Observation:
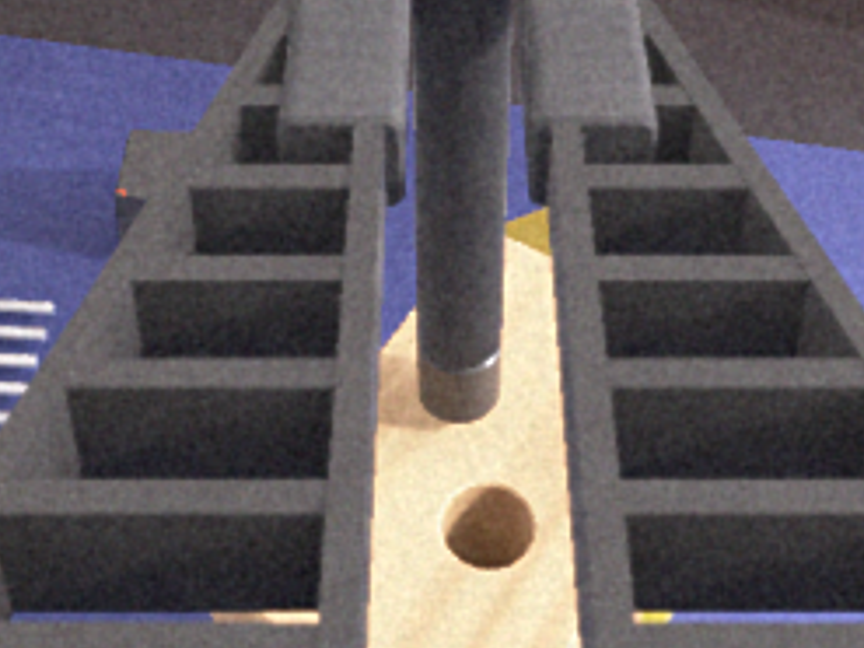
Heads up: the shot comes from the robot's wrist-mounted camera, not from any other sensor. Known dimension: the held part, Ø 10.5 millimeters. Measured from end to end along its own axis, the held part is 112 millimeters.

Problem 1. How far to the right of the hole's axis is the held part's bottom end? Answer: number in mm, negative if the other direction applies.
-4.4

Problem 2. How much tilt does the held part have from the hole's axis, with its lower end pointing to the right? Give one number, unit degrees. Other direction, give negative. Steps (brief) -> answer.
Lower end at (459, 393)
50 mm back along its center line: (461, 92)
If it were straight, that would be at (476, 92)
The difference has a component of 14.6 px to the left
At about 9.29 px/mm, that's 14.6 / 9.29 = 1.6 mm
Its top leans asin(1.6 / 50) = 2° that way, so its lower end points to the right
Answer: 2

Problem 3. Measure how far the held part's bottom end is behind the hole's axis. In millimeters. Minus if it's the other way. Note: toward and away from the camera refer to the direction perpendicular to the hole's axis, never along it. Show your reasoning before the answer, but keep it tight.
Lower end at (459, 393), hole at (486, 524)
Gap along the axis ≈ 1.6 mm
Pushed straight in, it lands at (458, 401)
Its miss has a component of 120.3 px away from the viewer
Scale that way ≈ 7.23 px/mm
Offset = 120.3 / 7.23 = 16.6 mm
Answer: 16.6
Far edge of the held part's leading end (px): (461, 365)
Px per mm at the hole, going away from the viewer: 7.8
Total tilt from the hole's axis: 2°
